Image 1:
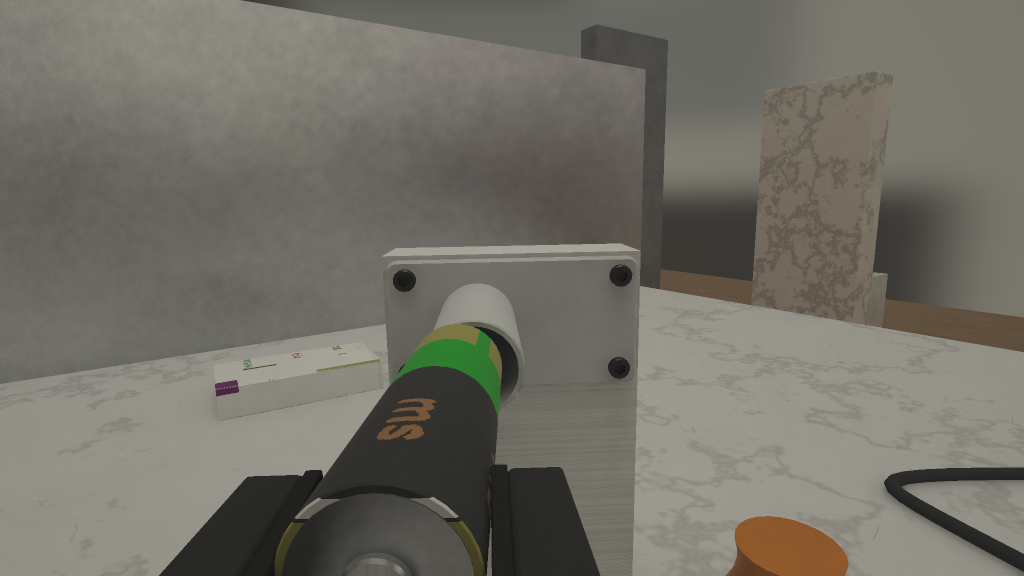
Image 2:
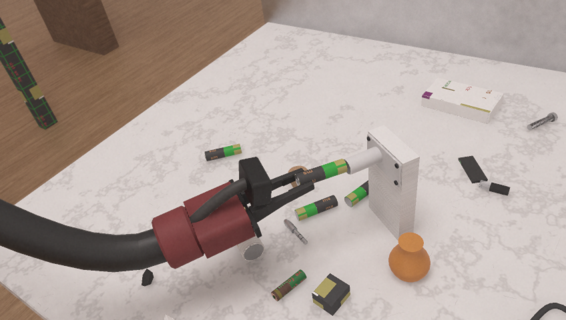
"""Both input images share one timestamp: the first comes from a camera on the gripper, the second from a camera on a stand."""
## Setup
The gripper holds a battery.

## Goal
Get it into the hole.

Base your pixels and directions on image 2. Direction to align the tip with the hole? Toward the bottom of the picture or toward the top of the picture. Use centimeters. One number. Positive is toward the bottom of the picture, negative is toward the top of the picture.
0.33

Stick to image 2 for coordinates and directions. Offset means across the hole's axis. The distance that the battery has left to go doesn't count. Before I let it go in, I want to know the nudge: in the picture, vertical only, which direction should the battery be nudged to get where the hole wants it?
Down

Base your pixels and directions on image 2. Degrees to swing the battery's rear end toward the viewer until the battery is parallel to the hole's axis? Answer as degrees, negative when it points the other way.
0.4

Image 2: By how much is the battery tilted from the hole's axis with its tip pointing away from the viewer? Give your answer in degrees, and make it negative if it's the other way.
-0.4

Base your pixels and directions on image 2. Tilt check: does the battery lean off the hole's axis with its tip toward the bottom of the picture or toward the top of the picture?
down

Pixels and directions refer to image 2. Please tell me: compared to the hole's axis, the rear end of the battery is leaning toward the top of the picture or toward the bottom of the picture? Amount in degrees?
up, 3.4°

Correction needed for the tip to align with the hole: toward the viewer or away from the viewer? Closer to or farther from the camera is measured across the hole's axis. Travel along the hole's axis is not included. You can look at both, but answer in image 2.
toward

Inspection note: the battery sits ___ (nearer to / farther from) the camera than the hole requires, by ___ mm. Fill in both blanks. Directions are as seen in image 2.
Farther from, 1.2 mm

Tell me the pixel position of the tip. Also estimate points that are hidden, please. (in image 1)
[457, 366]

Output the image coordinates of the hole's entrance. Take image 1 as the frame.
[473, 370]

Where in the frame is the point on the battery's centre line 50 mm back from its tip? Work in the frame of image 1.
[412, 493]

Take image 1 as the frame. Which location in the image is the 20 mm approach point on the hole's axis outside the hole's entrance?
[470, 408]

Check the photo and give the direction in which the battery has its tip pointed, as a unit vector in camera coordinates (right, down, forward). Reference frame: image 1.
[0.00, -0.14, 0.99]

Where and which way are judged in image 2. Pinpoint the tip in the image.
[344, 165]

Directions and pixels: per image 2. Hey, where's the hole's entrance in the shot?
[346, 167]

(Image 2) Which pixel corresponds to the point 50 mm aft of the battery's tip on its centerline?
[308, 177]

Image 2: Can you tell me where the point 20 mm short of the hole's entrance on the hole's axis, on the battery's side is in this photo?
[332, 172]

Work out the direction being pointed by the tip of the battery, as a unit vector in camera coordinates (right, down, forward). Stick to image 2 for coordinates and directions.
[0.93, -0.30, 0.22]

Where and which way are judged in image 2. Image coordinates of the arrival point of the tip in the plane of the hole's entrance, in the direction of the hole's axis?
[345, 164]

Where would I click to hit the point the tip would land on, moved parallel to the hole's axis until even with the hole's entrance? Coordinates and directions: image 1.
[458, 364]

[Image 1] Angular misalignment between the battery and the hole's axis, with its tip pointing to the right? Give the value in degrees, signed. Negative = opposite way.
3.0

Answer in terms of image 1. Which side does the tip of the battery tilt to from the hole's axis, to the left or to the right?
right
